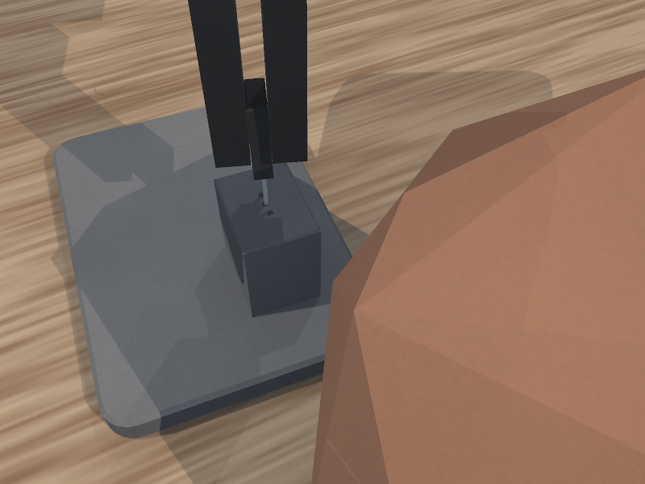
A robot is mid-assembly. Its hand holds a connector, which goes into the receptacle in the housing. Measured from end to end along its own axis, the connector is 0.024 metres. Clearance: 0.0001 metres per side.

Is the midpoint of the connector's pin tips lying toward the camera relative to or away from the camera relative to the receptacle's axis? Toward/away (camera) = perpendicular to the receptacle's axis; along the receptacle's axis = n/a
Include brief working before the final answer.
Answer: Lower end at [265, 193], receptacle at [265, 203]
Gap along the axis ≈ 1.9 mm
Pushed straight in, it lands at [266, 200]
Its miss has a component of 3.1 px away from the camera
Scale that way ≈ 3.8 px/mm
Offset = 3.1 / 3.8 = 0.8 mm
Answer: Away

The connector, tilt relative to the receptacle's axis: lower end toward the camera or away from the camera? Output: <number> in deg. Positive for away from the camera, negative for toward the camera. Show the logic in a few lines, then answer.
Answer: If it were straight, the connector would be seen about 43° from end-on
It's seen about 45° from end-on
Its top leans 45 - 43 = 2° away from the camera, so its lower end points toward the camera
Answer: -2

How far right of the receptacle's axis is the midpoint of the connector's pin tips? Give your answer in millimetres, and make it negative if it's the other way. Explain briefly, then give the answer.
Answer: Lower end at [265, 193], receptacle at [265, 203]
Gap along the axis ≈ 1.9 mm
Pushed straight in, it lands at [266, 200]
Its miss has a component of 0.9 px right
Scale that way ≈ 5.15 px/mm
Offset = 0.9 / 5.15 = 0.2 mm
Answer: +0.2

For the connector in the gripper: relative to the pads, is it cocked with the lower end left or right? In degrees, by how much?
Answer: Right, 1 degree

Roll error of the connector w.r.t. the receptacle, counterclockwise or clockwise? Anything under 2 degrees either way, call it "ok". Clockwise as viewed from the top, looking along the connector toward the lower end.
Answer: Clockwise

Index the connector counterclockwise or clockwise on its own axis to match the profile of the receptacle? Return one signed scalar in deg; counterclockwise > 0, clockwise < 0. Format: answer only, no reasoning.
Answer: +15
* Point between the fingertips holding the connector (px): [260, 148]
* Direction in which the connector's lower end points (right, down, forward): [0.00, 0.64, 0.77]
